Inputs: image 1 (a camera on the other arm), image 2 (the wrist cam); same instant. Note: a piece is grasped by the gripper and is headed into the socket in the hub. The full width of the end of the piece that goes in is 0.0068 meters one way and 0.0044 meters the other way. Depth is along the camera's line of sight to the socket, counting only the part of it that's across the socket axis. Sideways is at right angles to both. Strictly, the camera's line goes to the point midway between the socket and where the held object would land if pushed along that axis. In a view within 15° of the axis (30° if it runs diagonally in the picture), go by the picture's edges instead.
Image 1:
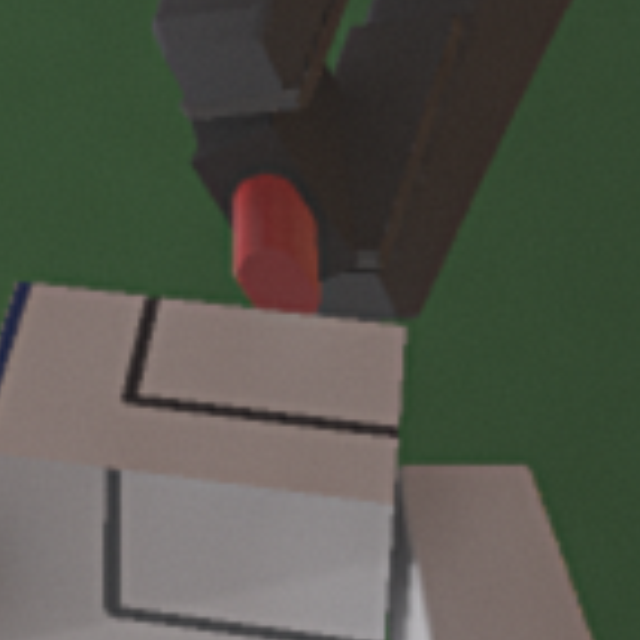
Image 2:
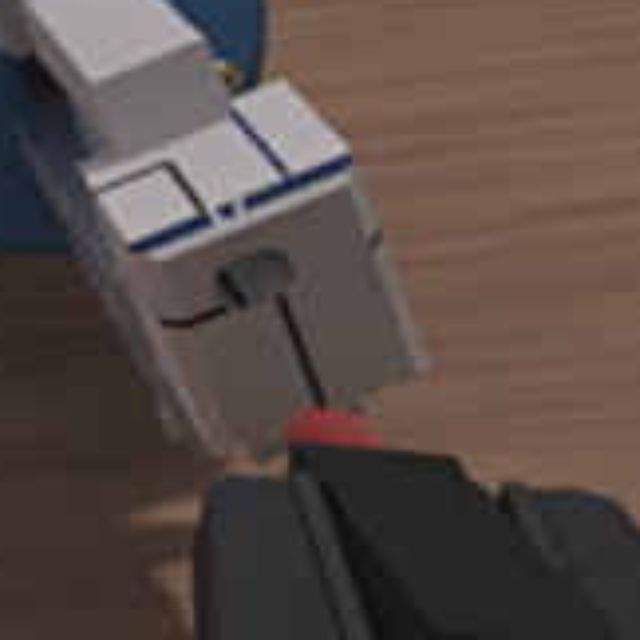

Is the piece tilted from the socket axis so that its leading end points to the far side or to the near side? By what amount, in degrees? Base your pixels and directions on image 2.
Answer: far side, 6.5°
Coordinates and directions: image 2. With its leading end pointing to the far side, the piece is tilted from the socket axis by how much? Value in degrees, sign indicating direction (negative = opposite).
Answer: 6.5
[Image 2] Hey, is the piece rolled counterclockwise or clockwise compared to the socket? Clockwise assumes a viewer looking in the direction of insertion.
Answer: clockwise
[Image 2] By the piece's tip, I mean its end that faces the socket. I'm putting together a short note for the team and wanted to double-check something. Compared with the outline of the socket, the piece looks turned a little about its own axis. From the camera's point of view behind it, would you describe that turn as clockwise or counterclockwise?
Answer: Clockwise
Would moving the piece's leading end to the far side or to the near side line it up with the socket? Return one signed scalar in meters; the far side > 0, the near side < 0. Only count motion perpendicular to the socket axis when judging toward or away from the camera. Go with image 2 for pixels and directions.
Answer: -0.0078
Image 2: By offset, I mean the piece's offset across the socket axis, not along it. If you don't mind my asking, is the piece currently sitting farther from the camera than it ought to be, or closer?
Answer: farther
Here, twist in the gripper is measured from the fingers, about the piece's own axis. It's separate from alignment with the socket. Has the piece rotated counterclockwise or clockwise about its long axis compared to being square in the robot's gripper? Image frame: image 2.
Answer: clockwise
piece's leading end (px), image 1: (277, 287)
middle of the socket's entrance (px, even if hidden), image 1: (130, 389)
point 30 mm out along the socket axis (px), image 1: (194, 116)
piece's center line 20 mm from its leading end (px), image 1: (271, 117)
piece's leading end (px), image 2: (326, 433)
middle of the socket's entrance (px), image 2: (253, 279)
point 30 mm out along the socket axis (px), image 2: (425, 510)
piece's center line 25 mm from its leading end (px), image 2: (479, 626)
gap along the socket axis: 0.0103 m
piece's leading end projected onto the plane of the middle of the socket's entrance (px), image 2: (275, 360)
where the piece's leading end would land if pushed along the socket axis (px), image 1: (261, 394)
